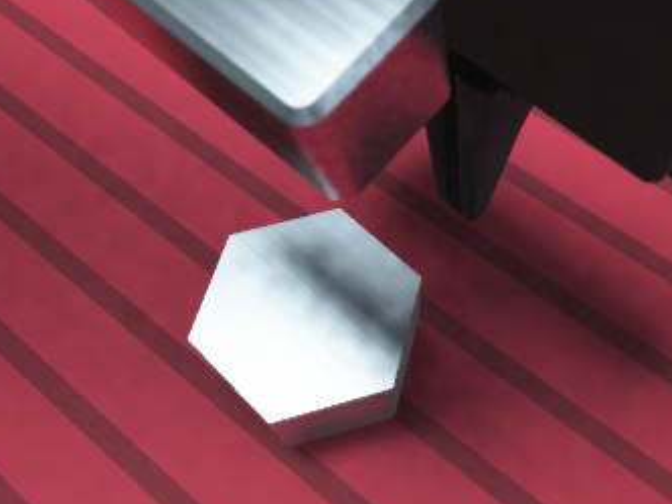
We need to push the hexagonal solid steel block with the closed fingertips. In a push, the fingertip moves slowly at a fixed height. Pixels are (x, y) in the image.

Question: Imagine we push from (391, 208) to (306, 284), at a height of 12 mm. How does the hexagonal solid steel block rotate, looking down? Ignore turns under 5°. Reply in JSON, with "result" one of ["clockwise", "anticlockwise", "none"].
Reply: {"result": "anticlockwise"}
